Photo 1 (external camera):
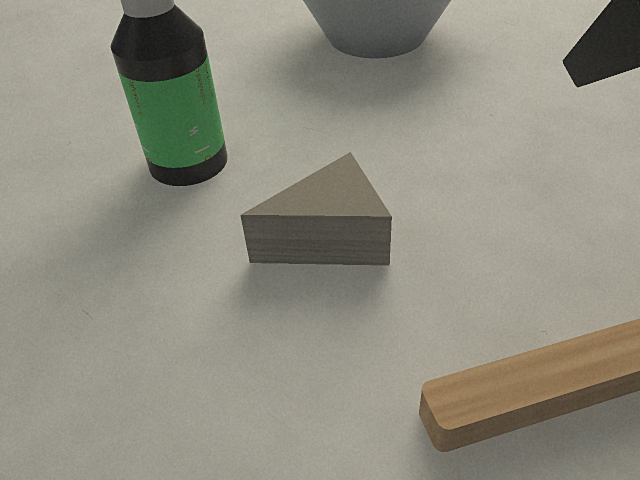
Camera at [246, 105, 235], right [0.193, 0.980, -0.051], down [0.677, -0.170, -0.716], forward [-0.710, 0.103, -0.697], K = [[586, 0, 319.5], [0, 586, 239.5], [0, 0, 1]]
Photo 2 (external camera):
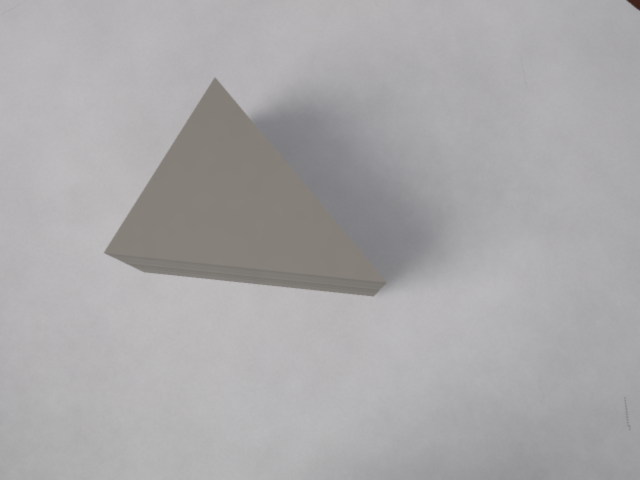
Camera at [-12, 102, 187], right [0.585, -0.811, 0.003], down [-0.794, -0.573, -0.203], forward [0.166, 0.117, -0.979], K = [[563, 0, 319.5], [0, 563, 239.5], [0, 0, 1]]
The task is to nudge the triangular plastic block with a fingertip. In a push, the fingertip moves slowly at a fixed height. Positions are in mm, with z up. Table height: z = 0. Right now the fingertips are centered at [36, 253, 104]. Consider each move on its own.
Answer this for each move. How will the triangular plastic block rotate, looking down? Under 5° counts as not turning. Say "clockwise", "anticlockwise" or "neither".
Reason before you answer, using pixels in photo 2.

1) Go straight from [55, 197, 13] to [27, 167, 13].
Center of mass: [242, 216]
Path: [207, 29] to [227, 140]
Looking along the push, its line passes 1 mm right of the center of mass.
That leaves almost no lever to turn it.
Answer: neither

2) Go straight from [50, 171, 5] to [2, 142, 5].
Center of mass: [242, 216]
Path: [262, 94] to [244, 250]
The line of the push goes through the center of mass.
The fingertip meets that side 46° from head-on, so it slides along it, and the force ends up right of the center of mass.
That turns it counterclockwise.
Answer: anticlockwise

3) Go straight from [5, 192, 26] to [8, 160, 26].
Center of mass: [242, 216]
Path: [111, 134] to [200, 186]
Looking along the push, its line passes 1 mm left of the center of mass.
That leaves almost no lever to turn it.
Answer: neither

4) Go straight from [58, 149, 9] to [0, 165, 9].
Center of mass: [242, 216]
Path: [326, 104] to [182, 212]
Looking along the push, its line passes 16 mm right of the center of mass.
Pushing on the right turns it counterclockwise.
Answer: anticlockwise

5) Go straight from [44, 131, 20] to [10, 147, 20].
Center of mass: [242, 216]
Path: [346, 152] to [240, 211]
Looking along the push, its line passes 1 mm right of the center of mass.
That leaves almost no lever to turn it.
Answer: neither
